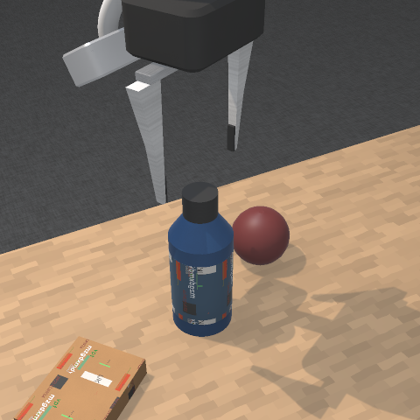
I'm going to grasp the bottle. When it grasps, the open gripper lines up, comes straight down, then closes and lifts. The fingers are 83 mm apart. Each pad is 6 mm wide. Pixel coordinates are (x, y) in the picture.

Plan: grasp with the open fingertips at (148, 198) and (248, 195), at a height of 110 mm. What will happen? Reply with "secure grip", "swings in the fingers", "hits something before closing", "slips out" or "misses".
misses
